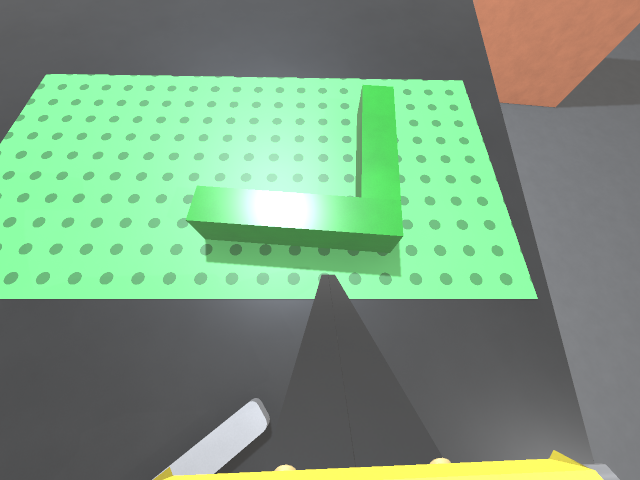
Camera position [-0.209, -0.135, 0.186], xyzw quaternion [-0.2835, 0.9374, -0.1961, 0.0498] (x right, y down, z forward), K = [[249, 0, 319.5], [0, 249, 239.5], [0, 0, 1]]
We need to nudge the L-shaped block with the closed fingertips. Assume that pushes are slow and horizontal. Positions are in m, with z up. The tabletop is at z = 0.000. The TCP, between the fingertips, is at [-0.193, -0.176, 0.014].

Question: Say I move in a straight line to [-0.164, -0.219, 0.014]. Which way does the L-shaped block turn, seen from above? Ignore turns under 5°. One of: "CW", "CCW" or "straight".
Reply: straight
